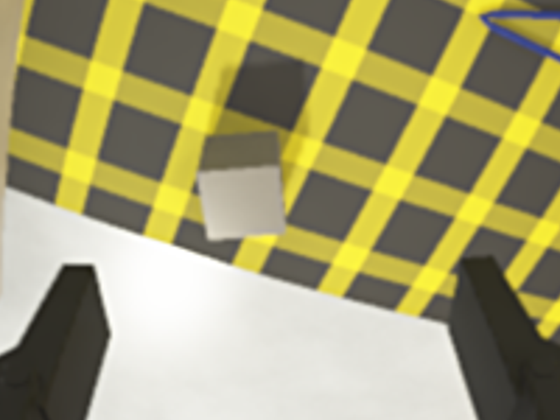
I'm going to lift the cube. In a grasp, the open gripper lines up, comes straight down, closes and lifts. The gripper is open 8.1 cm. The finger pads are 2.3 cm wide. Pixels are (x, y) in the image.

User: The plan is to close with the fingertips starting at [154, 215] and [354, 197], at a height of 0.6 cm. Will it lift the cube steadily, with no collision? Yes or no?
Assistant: Yes
